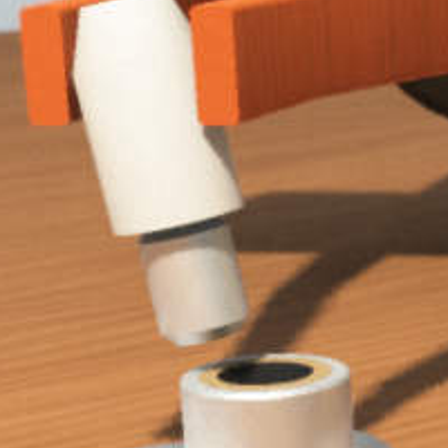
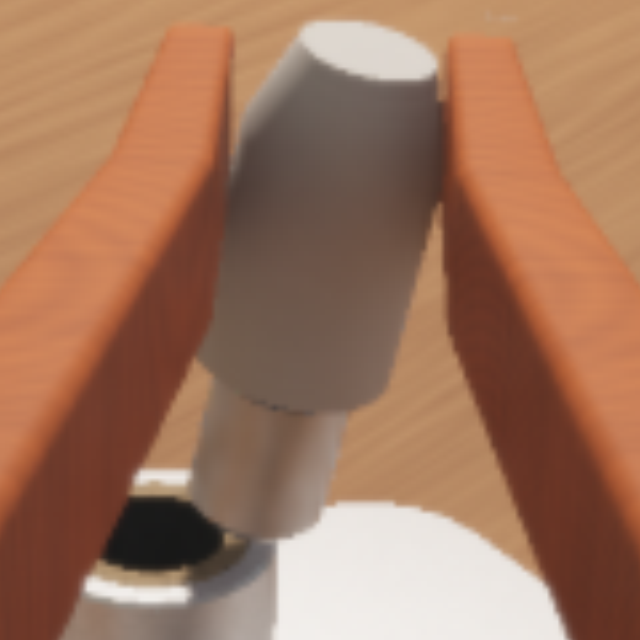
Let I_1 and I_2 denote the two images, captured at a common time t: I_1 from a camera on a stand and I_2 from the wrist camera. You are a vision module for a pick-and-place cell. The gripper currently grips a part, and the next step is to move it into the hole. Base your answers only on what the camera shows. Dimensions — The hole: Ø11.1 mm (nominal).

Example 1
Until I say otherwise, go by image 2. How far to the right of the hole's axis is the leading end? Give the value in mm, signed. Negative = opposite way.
7.4
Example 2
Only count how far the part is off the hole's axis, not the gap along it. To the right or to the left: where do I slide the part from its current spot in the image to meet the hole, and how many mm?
To the left, 7.4 mm
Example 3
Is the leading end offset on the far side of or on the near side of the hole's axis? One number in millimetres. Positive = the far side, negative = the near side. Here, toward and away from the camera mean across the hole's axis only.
-2.8
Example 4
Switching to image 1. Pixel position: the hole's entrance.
(265, 373)
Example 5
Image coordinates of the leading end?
(209, 337)
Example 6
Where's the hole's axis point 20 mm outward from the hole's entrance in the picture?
(253, 200)
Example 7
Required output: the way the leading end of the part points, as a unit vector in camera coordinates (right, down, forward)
[0.21, 0.95, 0.22]
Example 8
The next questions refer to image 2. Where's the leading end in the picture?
(250, 514)
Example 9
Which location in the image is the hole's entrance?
(153, 533)
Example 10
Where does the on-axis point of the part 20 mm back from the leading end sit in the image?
(308, 287)
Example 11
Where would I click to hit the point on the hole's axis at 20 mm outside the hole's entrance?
(156, 302)
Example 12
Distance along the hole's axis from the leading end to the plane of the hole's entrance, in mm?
3.5 mm
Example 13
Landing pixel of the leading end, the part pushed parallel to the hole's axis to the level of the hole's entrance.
(249, 553)
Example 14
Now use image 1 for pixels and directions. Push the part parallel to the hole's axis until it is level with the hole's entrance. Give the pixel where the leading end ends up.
(211, 366)
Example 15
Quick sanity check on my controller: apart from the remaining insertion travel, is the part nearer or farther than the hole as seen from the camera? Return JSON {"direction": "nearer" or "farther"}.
{"direction": "farther"}
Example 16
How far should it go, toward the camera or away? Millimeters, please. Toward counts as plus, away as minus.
+5.0 mm
